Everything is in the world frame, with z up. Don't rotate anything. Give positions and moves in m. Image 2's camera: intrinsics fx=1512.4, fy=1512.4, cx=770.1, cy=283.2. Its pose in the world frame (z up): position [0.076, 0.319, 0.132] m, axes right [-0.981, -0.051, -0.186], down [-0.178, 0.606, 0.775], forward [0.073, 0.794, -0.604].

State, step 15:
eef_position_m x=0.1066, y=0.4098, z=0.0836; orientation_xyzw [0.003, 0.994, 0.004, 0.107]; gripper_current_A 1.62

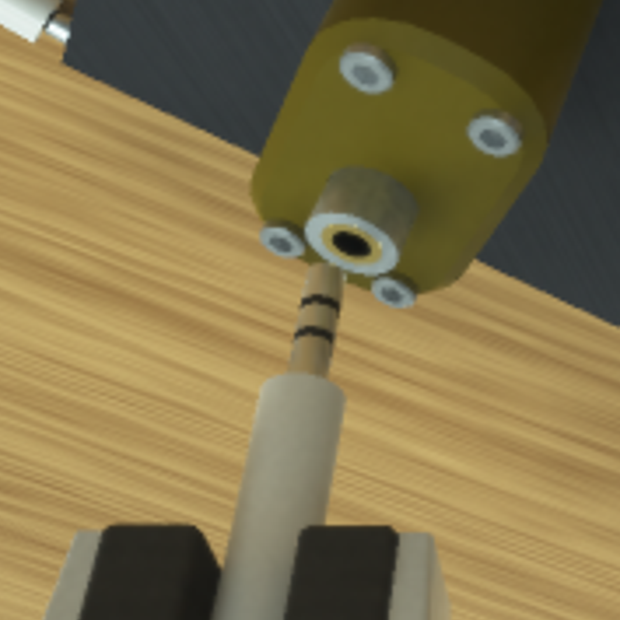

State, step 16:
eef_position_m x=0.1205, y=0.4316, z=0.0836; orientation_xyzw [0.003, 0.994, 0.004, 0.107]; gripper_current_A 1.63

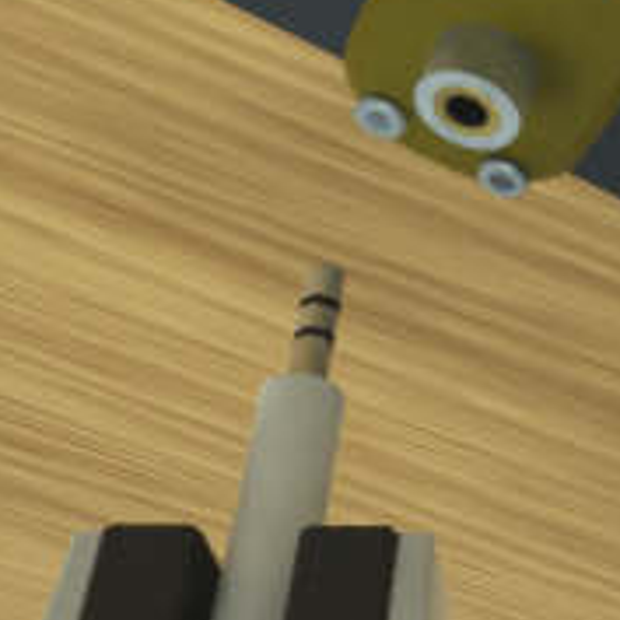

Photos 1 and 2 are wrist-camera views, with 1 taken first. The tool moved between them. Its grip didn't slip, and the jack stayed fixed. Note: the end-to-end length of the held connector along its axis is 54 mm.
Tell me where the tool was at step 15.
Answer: x=0.1066, y=0.4098, z=0.0836

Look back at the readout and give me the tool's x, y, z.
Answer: x=0.1205, y=0.4316, z=0.0836

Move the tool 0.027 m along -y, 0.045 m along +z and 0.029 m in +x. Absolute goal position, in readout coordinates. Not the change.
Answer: x=0.1495, y=0.4046, z=0.1286

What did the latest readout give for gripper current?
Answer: 1.63 A
